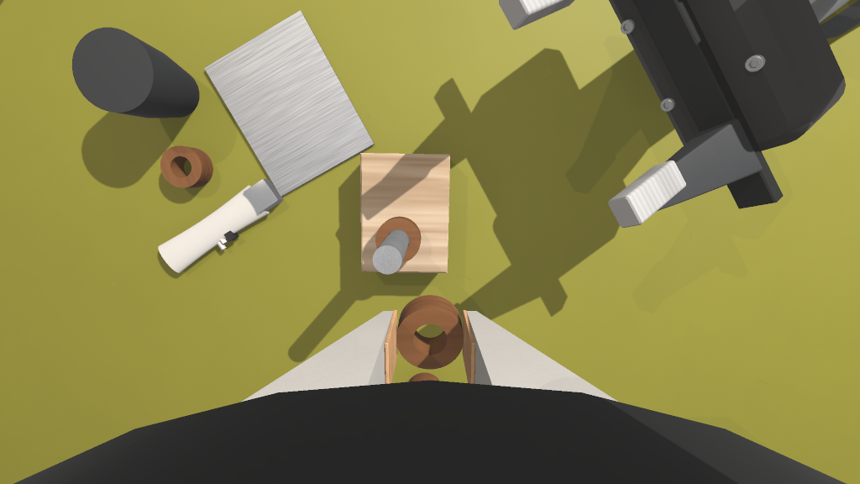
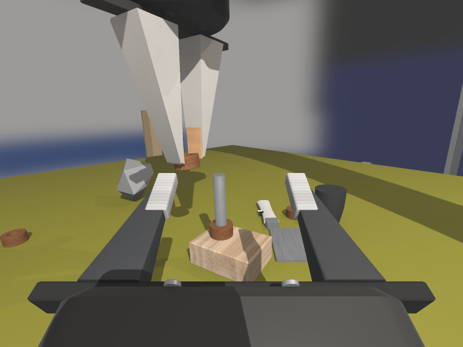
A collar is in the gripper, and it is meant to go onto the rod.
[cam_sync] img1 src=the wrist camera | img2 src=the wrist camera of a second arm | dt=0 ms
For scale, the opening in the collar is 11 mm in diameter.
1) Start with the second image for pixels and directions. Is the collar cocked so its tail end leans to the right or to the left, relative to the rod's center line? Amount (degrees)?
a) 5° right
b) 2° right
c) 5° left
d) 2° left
c
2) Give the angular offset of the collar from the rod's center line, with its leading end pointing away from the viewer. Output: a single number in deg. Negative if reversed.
-4
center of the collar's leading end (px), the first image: [430, 323]
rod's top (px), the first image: [387, 259]
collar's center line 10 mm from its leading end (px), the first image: [429, 338]
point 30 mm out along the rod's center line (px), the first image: [375, 280]
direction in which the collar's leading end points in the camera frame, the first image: [0.00, -0.26, 0.96]
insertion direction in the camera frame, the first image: [0.00, -0.15, 0.99]
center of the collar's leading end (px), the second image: [187, 168]
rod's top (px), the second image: [218, 174]
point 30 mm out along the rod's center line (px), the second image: [217, 140]
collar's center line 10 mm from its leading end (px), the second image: [185, 156]
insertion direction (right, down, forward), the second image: [0.03, 0.97, 0.26]
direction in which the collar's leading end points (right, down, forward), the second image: [0.13, 0.97, 0.19]
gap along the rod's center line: 0.7 cm
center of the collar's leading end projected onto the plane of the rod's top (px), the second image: [188, 176]
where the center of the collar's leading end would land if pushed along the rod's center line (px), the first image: [430, 316]
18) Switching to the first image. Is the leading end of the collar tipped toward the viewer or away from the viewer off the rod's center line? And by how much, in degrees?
toward, 7°
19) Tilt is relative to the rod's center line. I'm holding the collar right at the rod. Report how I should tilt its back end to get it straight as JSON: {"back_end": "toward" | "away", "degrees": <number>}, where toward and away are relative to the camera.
{"back_end": "toward", "degrees": 7}
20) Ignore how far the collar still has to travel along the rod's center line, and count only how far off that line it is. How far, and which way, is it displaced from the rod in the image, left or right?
19 mm right
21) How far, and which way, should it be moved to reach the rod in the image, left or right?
19 mm left
